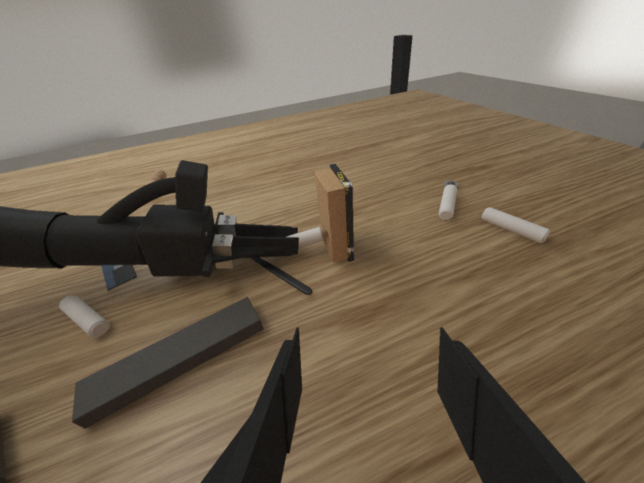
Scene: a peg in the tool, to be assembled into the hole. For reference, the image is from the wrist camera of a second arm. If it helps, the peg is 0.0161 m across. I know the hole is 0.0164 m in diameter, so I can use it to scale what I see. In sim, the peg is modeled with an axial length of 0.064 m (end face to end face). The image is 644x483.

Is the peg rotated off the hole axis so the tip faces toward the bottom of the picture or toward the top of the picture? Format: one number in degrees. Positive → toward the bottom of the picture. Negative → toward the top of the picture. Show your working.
Tip at (323, 233)
20 mm back along its center line: (305, 238)
If it were straight, that would be at (305, 237)
The difference has a component of 0.8 px toward the bottom of the picture
At about 0.93 px/mm, that's 0.8 / 0.93 = 0.9 mm
Its rear end leans asin(0.9 / 20) = 3° that way, so its tip points toward the top of the picture
Answer: -3
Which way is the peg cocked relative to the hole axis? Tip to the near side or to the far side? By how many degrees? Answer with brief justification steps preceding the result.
If it were straight, the peg would be seen about 80° from end-on
It's seen about 93° from end-on
Its rear end leans 93 - 80 = 13° to the far side, so its tip points to the near side
Answer: near side, 13°
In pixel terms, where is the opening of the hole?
(327, 237)
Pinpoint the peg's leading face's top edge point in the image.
(321, 228)
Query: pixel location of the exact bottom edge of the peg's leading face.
(324, 238)
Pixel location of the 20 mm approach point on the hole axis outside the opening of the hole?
(309, 242)
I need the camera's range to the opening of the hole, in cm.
28.6 cm
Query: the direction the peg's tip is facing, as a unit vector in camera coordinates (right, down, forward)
[0.96, -0.28, -0.06]
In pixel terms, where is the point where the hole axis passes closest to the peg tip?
(326, 238)
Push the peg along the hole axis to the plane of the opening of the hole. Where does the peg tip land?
(324, 233)
